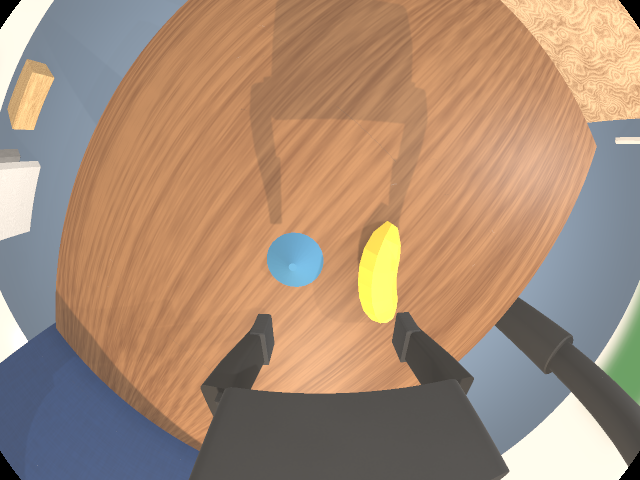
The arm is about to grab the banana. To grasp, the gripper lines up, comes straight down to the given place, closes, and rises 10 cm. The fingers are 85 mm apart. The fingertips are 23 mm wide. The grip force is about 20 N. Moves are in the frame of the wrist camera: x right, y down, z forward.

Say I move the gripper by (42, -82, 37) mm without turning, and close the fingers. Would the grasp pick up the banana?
No

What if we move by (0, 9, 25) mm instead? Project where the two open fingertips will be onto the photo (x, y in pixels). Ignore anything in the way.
(279, 328) and (384, 327)

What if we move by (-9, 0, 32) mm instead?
(270, 315) and (372, 315)

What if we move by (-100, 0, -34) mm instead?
(130, 329) and (237, 348)

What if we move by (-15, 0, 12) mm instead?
(256, 323) and (369, 323)
